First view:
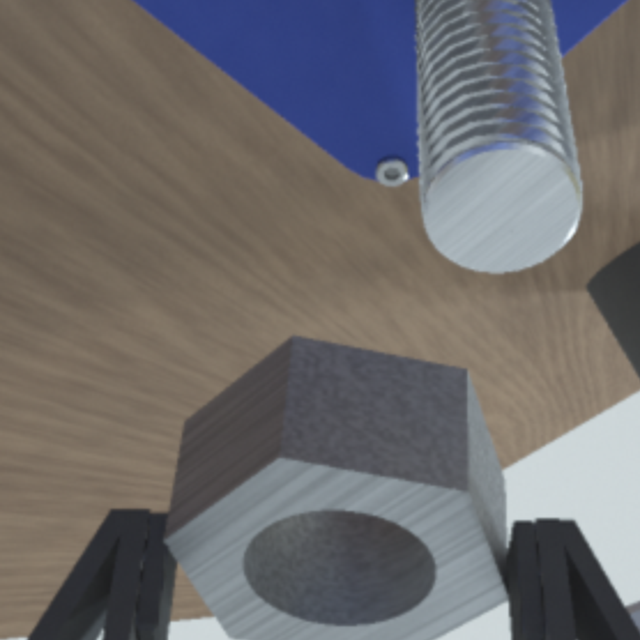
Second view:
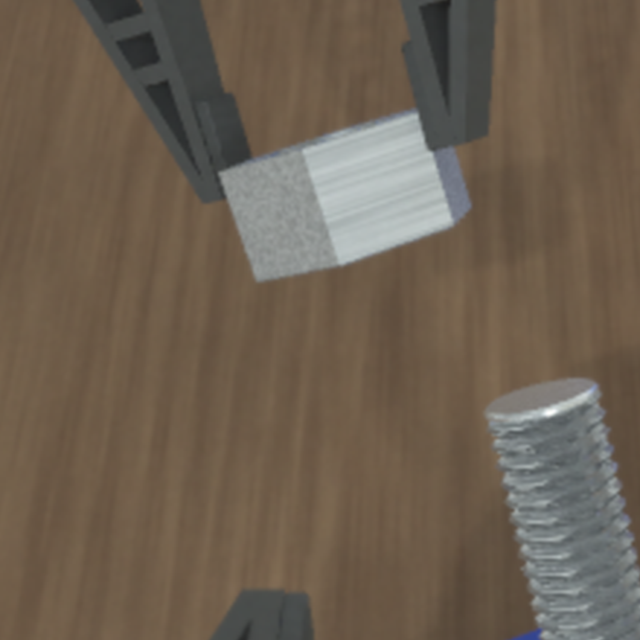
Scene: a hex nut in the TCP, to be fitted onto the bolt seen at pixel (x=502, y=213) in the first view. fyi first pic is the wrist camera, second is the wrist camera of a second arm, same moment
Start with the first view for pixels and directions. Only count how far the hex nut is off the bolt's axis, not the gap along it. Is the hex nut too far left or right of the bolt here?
left
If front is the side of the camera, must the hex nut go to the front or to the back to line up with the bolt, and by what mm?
To the front, 8.6 mm.
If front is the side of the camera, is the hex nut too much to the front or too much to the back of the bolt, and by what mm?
Too much to the back, 8.6 mm.
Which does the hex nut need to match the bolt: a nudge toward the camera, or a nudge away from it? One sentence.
It needs a nudge toward the camera.
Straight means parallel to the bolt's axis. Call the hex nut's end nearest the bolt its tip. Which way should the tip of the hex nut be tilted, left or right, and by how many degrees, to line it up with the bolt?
Left, 2 degrees
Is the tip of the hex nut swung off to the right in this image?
Yes.
